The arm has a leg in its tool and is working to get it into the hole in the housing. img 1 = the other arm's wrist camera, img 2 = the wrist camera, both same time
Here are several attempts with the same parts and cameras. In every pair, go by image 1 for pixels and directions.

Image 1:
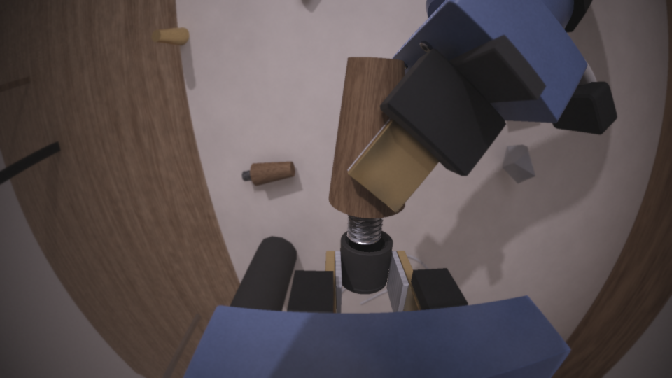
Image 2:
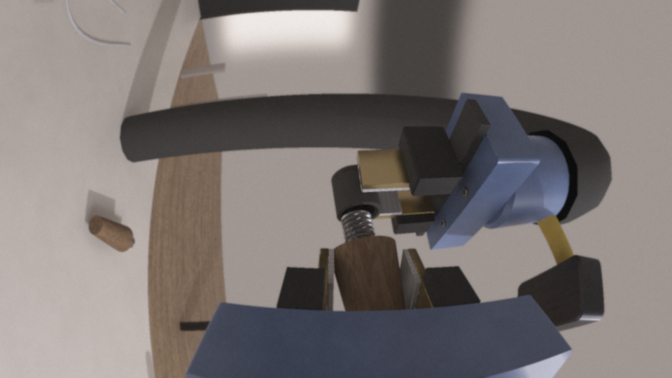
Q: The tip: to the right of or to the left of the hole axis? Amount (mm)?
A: Left, 1.5 mm

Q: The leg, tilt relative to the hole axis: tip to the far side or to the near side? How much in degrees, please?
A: Far side, 1 degree
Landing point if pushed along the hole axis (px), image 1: (363, 237)
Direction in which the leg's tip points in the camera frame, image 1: [-0.03, 0.92, 0.40]
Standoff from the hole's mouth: 0.6 mm

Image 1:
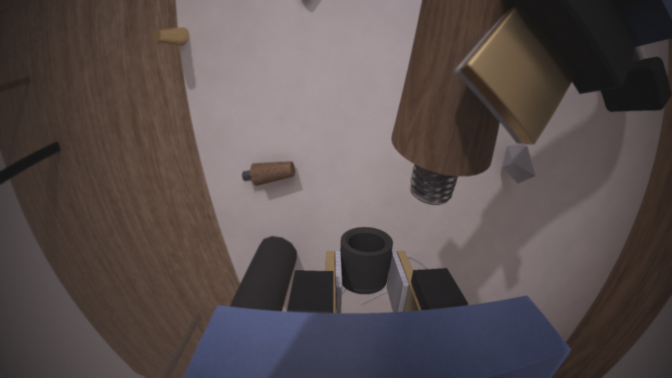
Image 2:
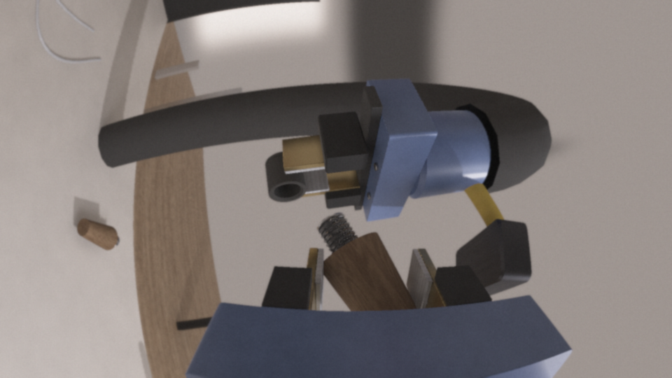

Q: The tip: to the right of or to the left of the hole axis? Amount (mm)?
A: Right, 22.5 mm

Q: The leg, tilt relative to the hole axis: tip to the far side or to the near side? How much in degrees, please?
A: Far side, 17 degrees
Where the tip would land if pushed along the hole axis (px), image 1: (416, 264)
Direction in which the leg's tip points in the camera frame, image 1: [-0.01, 0.77, 0.63]
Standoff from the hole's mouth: 32.0 mm

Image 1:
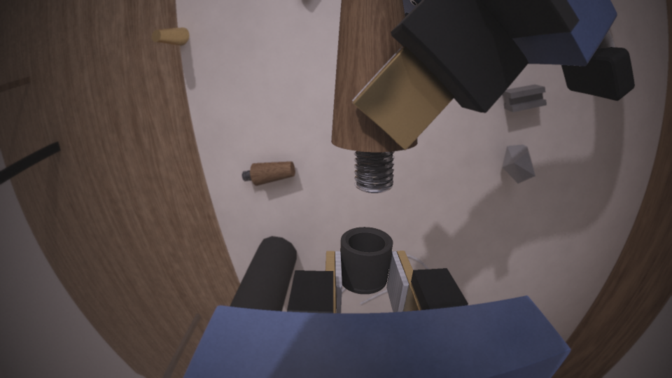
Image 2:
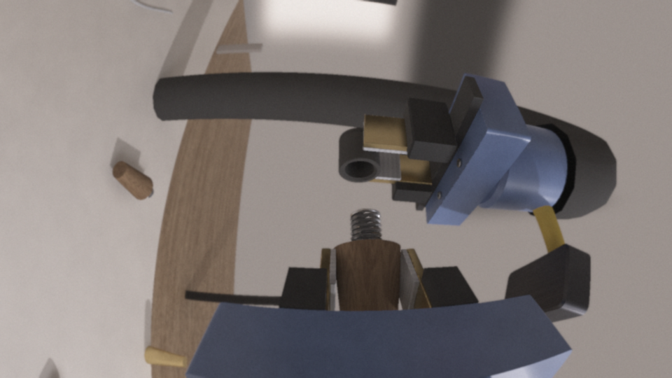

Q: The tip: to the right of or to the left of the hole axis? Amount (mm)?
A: Right, 1.0 mm

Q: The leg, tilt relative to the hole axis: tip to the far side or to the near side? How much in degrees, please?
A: Far side, 2 degrees
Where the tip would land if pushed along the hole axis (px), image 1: (369, 242)
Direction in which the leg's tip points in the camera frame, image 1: [0.03, 0.92, 0.40]
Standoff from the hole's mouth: 26.9 mm
